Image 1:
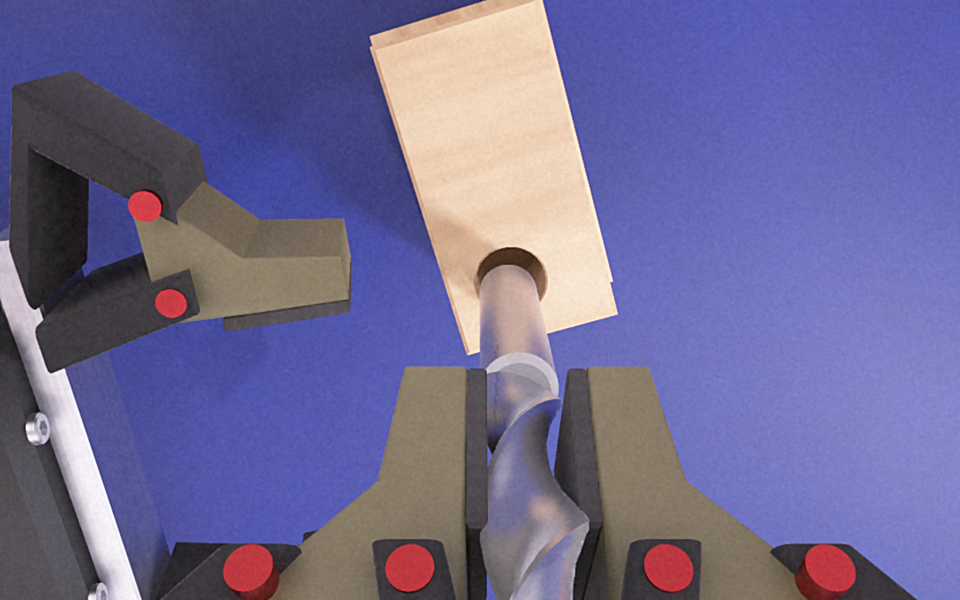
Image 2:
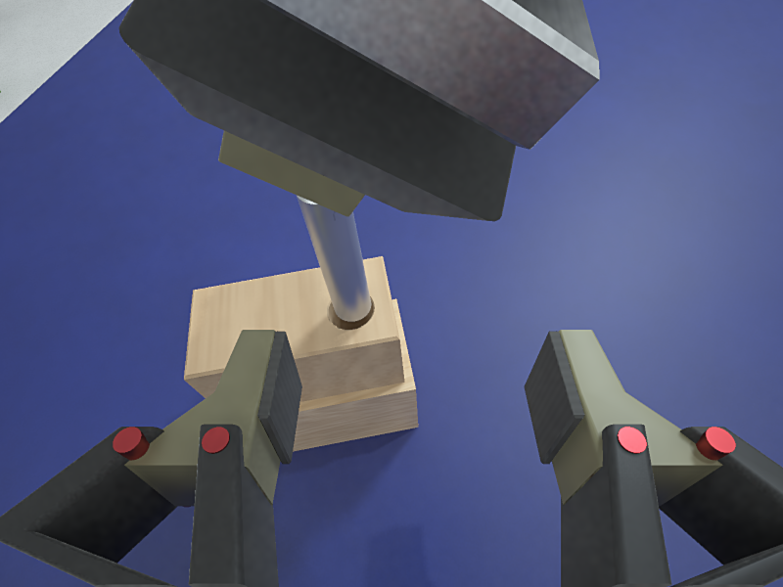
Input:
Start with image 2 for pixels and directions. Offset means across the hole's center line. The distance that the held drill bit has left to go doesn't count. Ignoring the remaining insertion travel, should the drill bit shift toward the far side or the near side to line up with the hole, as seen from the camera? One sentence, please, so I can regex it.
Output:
It should shift toward the far side.
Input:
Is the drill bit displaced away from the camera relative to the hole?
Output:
No
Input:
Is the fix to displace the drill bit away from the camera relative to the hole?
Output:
Yes
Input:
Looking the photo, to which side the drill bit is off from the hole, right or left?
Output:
Right
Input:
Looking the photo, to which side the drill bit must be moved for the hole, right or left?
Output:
Left
